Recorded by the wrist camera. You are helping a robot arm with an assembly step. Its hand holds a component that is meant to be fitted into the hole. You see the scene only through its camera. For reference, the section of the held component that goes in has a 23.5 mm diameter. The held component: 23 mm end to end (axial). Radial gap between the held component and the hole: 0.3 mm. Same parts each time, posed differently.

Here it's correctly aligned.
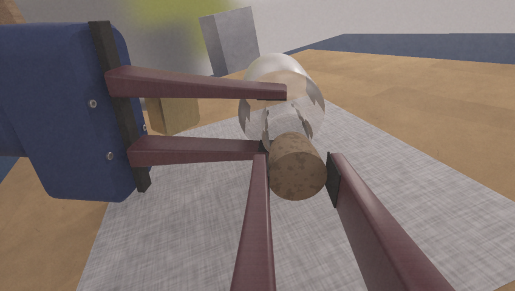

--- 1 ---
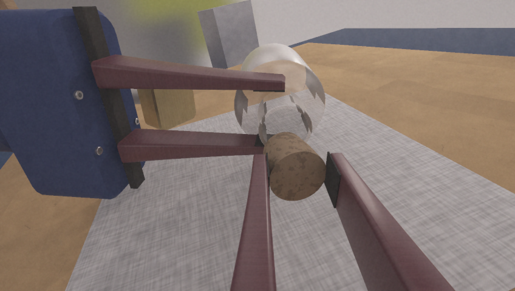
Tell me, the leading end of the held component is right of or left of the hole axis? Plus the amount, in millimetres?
Left, 3.1 mm
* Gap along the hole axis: 9.3 mm

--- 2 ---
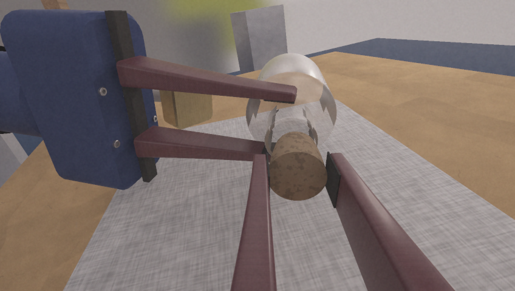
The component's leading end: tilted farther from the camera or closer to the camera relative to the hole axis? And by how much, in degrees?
0°
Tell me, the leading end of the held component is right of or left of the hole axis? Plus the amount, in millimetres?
Right, 2.1 mm
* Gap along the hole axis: 8.1 mm

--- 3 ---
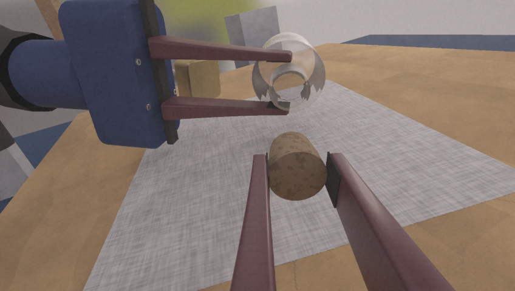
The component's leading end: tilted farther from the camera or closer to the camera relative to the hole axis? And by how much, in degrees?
Closer, 1°
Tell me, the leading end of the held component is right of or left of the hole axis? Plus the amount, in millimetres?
Left, 2.4 mm
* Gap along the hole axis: 56.8 mm

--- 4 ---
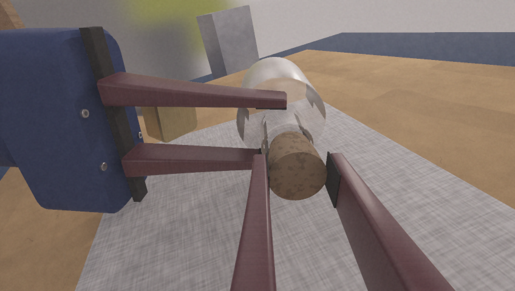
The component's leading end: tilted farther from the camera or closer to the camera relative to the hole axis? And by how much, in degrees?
Closer, 1°
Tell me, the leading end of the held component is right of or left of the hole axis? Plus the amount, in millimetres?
Right, 0.8 mm
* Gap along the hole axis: 7.3 mm

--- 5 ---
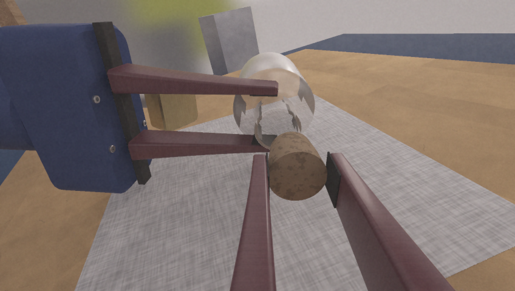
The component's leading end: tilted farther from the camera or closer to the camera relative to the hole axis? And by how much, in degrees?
0°
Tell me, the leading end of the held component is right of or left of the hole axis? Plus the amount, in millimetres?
Right, 4.4 mm
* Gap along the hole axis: 25.3 mm

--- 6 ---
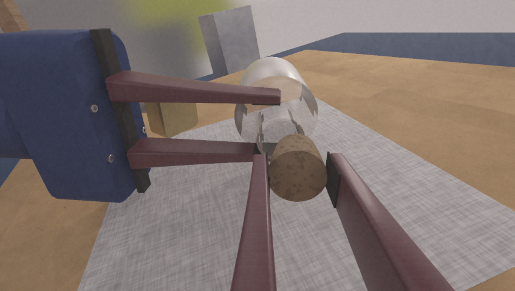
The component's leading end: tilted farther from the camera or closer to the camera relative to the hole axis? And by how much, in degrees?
Farther, 5°
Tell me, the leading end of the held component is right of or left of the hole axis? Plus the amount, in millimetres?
Right, 6.2 mm
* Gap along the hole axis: 19.3 mm

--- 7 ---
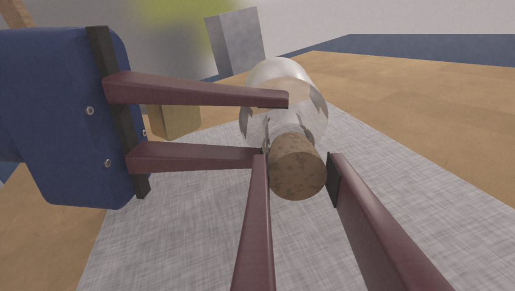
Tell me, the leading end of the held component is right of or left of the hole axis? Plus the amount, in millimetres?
Right, 0.6 mm
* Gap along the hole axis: 7.6 mm
